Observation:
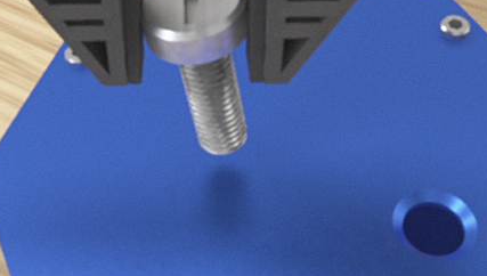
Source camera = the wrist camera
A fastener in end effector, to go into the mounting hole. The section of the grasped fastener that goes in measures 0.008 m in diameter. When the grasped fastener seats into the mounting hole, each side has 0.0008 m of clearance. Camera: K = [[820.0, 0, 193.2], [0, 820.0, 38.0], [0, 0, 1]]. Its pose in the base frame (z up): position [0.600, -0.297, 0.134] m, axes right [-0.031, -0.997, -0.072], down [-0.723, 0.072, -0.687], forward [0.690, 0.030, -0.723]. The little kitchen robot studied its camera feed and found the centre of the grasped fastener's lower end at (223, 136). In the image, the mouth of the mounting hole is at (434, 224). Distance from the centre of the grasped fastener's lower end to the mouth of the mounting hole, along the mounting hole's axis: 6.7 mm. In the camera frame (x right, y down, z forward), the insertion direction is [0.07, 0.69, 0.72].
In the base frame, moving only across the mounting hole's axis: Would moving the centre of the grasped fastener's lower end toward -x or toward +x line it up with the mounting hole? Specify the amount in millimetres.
-x, 15 mm

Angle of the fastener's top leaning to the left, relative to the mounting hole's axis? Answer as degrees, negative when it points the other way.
+6

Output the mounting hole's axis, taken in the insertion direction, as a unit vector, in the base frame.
[0.00, 0.00, -1.00]

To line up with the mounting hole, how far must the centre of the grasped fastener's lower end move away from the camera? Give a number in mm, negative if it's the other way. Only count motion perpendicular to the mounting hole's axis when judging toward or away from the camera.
-8

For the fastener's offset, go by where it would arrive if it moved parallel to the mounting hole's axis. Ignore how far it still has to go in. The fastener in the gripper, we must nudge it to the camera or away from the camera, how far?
To the camera, 8 mm.

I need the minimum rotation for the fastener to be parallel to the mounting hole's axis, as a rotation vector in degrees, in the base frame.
[6, -3, 0]

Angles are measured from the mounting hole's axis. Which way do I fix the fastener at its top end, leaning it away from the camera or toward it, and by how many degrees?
Toward the camera, 2°

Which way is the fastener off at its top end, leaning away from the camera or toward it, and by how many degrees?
Away from the camera, 2°

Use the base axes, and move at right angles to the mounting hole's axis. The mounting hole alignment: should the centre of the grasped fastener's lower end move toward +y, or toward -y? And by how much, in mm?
-y, 32 mm

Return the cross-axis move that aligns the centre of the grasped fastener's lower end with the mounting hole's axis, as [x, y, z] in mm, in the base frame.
[-14.5, -31.6, 0.0]
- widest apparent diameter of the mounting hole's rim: 65 px
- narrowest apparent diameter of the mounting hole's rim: 52 px
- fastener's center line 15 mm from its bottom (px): (208, 73)
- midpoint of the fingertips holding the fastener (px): (195, 69)
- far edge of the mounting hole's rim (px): (434, 198)
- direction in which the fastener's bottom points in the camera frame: [0.17, 0.71, 0.68]
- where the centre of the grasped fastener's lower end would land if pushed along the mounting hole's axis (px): (225, 160)
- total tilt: 6 deg
